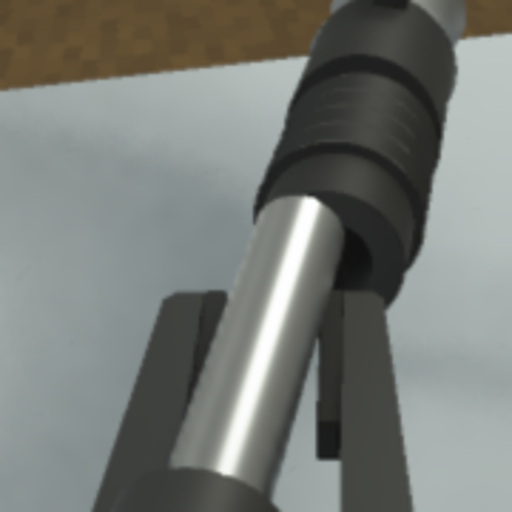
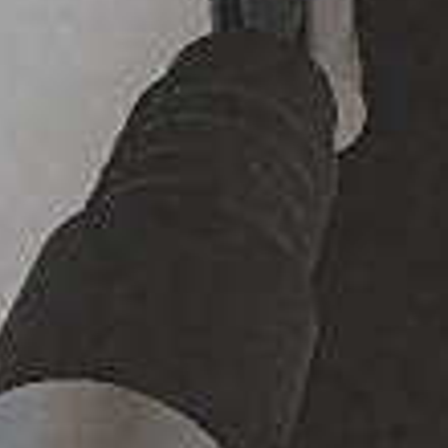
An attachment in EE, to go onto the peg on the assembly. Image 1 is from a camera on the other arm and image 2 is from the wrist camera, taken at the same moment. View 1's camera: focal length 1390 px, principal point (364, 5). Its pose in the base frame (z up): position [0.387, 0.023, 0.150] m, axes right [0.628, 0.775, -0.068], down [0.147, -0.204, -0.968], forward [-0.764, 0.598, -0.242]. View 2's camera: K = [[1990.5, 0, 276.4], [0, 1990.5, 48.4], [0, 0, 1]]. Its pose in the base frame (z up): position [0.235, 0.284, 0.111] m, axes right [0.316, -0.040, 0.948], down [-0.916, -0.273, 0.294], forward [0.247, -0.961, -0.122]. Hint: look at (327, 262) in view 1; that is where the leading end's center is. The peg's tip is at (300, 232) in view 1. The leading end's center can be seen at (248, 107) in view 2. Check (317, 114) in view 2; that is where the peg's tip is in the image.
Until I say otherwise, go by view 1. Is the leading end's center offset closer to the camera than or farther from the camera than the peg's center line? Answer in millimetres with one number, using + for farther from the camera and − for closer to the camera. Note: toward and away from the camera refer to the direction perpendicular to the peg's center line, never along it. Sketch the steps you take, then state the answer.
View 1: leading end at (327, 262), peg at (300, 232)
View 2: leading end at (248, 107), peg at (317, 114)
Let g be the gap along the axis, d the offset away from view 1's camera, and s the offset to the right in view 1
s ≈ 3.6 mm
In view 1 it looks -2.2 mm out along the axis: 0.65 g - 0.76 d + 0.01 s = -2.2
In view 2 it looks -6.3 mm across the axis (right is positive): -1.0 d - 0.07 s = -6.3
Solving: g = 3.6 mm, d = 6.0 mm
So: +6.0
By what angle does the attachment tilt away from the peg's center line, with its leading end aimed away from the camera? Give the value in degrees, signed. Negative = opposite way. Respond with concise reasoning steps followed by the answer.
Leading end at (327, 262)
50 mm back along its center line: (377, 86)
If it were straight, that would be at (393, 28)
The difference has a component of 56.8 px farther from the camera
At about 6.03 px/mm, that's 56.8 / 6.03 = 9.4 mm
Its rear end leans asin(9.4 / 50) = 11° that way, so its leading end points closer to the camera
So: -11
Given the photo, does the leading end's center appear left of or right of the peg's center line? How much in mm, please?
Right, 3.6 mm
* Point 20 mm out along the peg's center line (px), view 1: (335, 123)
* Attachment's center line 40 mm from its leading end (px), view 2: (152, 363)
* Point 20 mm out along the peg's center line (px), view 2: (324, 223)
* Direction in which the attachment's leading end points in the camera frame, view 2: [0.17, -0.46, 0.87]
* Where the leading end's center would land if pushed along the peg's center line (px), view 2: (248, 89)
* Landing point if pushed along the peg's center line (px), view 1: (320, 285)
